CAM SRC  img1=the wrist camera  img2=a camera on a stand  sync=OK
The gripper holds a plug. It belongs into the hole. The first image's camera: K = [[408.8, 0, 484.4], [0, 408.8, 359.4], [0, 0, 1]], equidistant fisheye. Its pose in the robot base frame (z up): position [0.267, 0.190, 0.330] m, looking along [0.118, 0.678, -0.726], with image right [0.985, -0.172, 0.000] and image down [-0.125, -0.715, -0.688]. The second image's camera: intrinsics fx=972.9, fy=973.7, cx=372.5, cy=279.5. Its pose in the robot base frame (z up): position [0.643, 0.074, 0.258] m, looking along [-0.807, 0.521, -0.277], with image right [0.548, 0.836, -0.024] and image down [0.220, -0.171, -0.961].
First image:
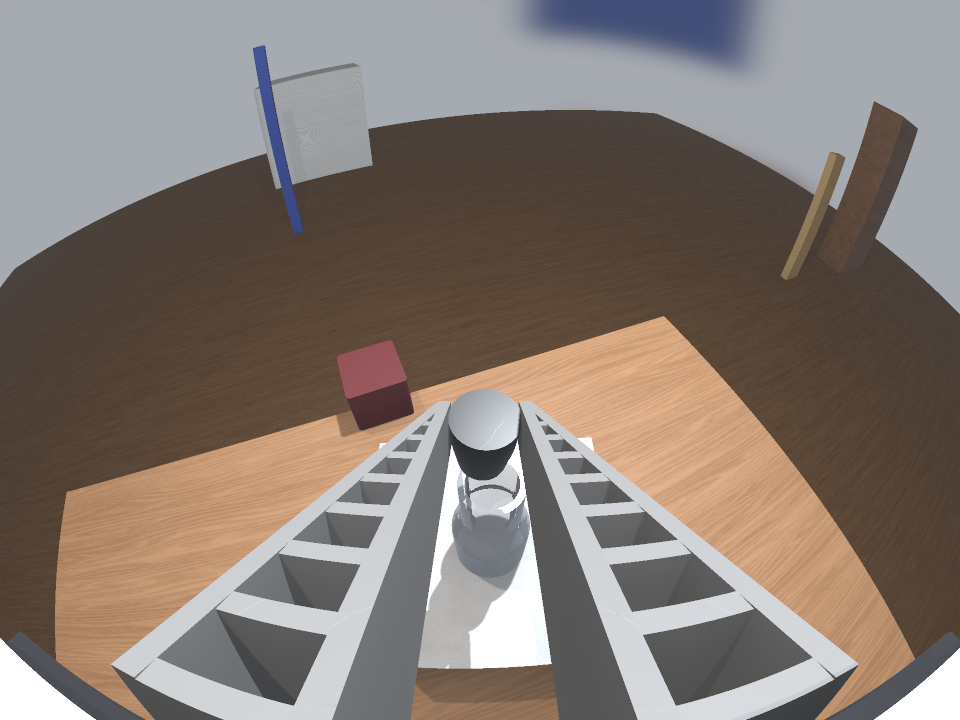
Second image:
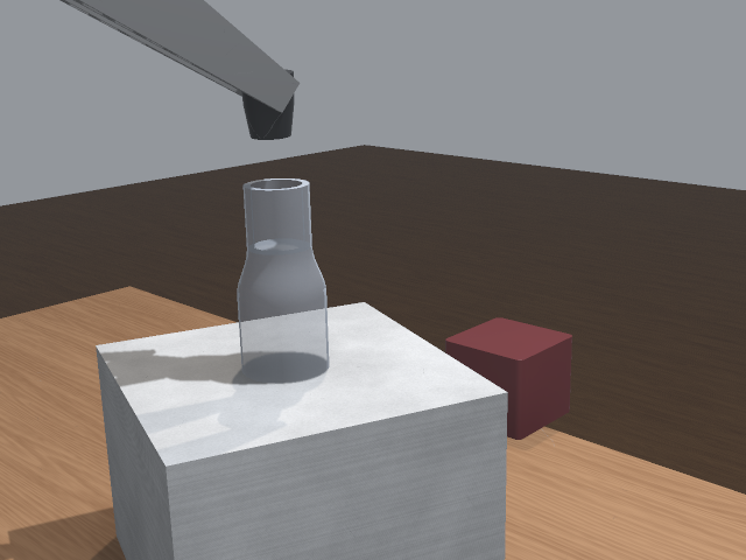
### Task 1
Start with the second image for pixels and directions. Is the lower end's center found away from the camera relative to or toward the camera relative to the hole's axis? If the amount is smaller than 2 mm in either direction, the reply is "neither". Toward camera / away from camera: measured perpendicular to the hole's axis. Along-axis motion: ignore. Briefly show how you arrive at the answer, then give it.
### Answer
The second image: lower end at (270, 136), hole at (276, 184)
The first image: lower end at (482, 458), hole at (492, 483)
Let g be the gap along the axis, d the offset away from the second image's camera, and s the offset to the right in the second image
s ≈ -1.2 mm
In the second image it looks 20.1 mm out along the axis: 0.98 g + 0.18 d = 20.1
In the first image it looks -3.9 mm across the axis (right is positive): -0.97 d + 0.26 s = -3.9
Solving: g = 19.8 mm, d = 3.7 mm
Final answer: away

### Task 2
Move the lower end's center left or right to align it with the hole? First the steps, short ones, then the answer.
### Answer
Lower end at (270, 136), hole at (276, 184)
Gap along the axis ≈ 19.7 mm
Pushed straight in, it lands at (273, 182)
Its miss has a component of 2.9 px left
Scale that way ≈ 2.38 px/mm
Offset = 2.9 / 2.38 = 1.2 mm
Final answer: right
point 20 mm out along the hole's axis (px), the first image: (493, 458)
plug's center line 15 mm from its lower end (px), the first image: (483, 437)
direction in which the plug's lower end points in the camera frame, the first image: [-0.05, 0.67, 0.74]
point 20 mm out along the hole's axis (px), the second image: (273, 136)
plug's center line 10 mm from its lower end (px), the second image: (269, 112)
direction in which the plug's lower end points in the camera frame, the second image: [0.03, 0.94, 0.33]
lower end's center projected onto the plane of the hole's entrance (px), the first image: (482, 483)
